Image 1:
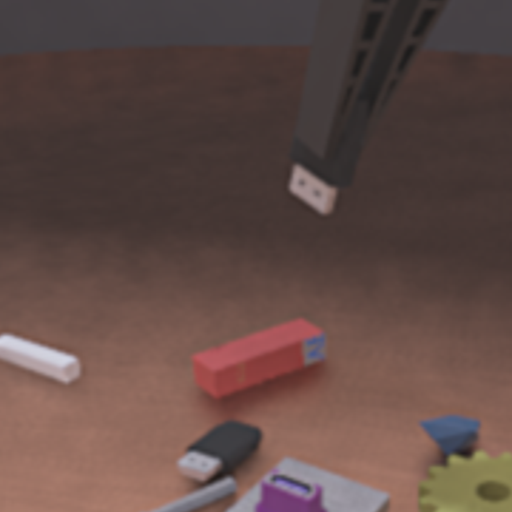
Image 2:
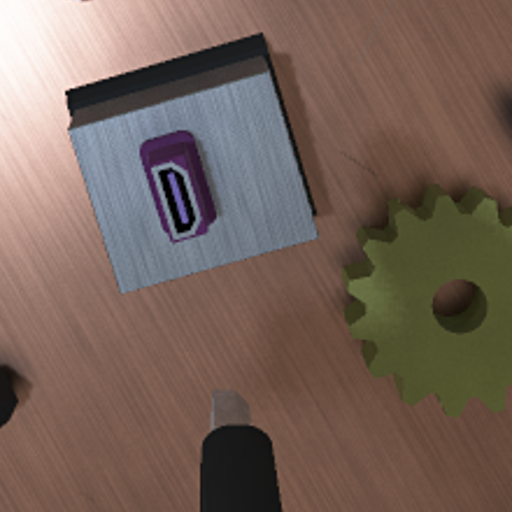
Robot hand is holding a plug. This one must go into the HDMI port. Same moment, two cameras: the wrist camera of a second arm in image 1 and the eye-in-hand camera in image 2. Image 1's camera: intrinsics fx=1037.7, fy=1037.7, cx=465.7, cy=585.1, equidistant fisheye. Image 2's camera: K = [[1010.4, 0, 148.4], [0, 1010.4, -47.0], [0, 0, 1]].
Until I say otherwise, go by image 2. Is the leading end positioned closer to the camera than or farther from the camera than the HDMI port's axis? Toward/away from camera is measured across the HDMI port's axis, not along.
Closer

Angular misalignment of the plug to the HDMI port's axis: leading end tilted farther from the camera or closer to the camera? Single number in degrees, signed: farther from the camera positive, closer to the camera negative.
-11.7

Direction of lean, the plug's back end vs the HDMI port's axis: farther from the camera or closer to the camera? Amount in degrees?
11.7° farther

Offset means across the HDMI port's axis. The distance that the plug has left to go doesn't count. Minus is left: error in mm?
6 mm

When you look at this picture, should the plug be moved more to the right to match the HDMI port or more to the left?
left

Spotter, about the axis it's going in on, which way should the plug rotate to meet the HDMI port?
Counterclockwise

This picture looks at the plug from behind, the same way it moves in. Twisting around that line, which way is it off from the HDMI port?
Clockwise.
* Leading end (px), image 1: (312, 200)
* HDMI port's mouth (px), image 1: (291, 483)
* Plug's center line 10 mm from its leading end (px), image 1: (320, 167)
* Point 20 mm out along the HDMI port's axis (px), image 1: (293, 429)
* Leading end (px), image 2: (228, 436)
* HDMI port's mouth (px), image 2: (178, 199)
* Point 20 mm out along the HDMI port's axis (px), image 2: (178, 235)
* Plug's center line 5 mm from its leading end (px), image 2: (232, 468)
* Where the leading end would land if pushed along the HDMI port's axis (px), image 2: (205, 188)
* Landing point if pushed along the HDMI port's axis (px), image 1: (300, 473)

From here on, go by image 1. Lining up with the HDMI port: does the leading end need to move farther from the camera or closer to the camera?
Closer

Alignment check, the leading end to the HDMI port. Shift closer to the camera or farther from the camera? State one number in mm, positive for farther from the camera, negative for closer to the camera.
-6

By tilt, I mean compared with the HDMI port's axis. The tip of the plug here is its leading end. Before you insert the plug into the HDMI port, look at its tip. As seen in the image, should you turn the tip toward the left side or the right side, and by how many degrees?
The right side, 8.8 degrees
